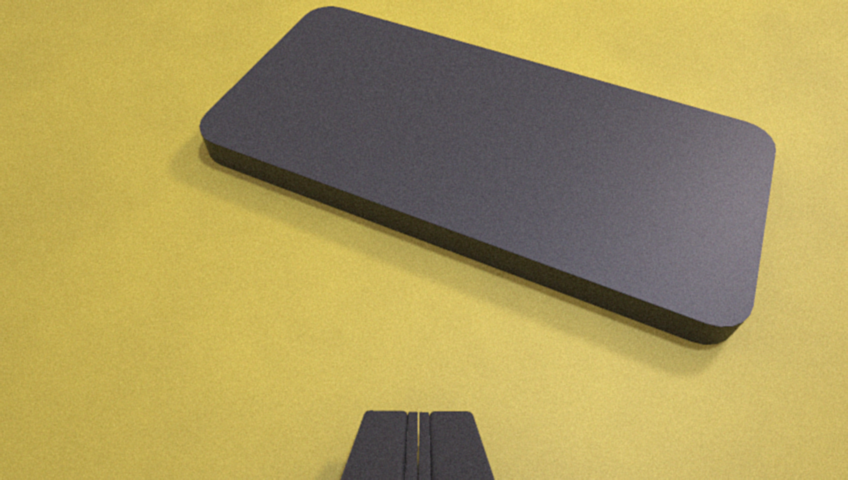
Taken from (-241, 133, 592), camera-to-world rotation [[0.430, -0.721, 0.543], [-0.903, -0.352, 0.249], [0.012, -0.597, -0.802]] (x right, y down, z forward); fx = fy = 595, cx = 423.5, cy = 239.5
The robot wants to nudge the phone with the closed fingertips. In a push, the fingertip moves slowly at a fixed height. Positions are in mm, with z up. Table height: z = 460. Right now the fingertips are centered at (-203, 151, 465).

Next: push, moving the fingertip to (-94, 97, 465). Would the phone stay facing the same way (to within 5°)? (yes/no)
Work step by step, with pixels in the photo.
The push goes from (418, 437) to (749, 181).
In the photo, it goes mostly right.
The center of mass is at (483, 143).
The push's line passes below the center of mass.
Pushing right, below the center of mass, turns it counterclockwise.
Answer: no
